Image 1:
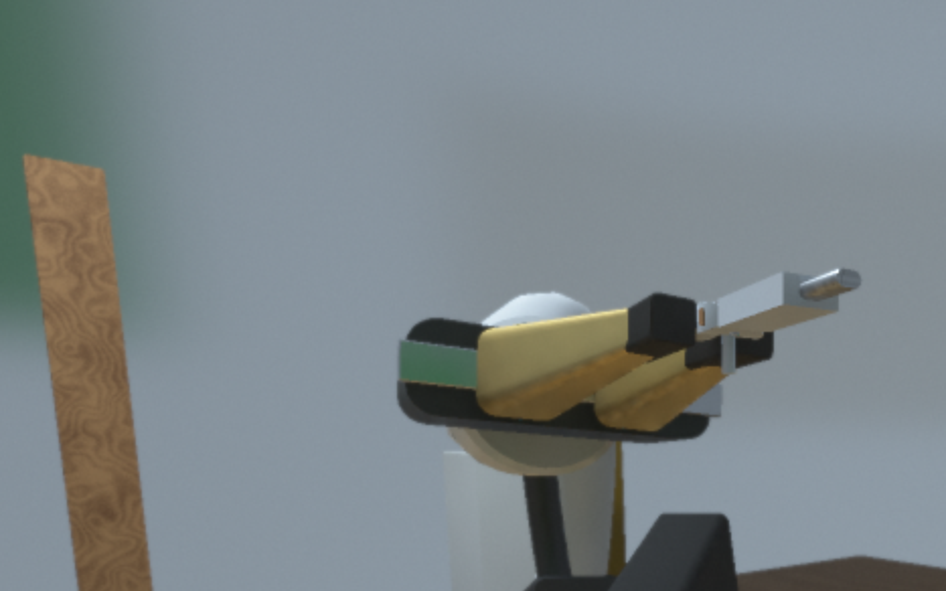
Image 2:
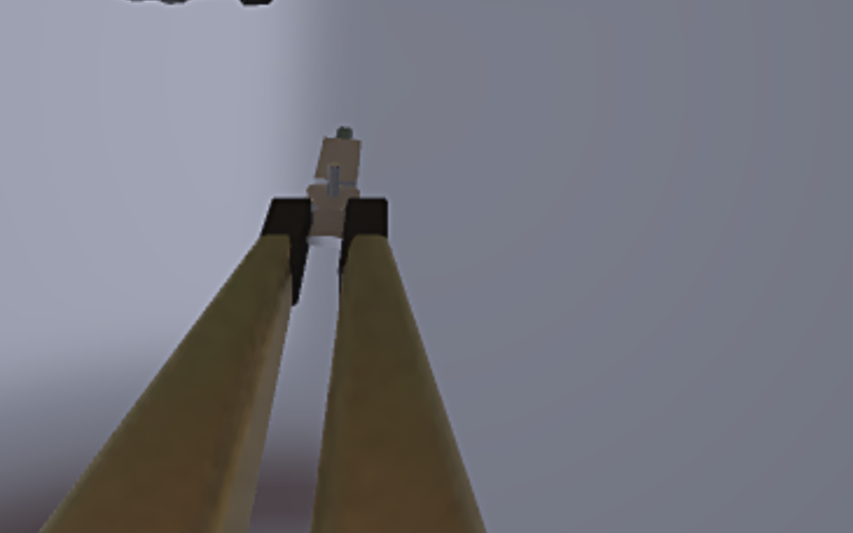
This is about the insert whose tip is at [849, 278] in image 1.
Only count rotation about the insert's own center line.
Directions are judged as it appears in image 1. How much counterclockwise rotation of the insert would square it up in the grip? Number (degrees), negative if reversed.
-5
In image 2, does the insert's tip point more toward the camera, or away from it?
Away
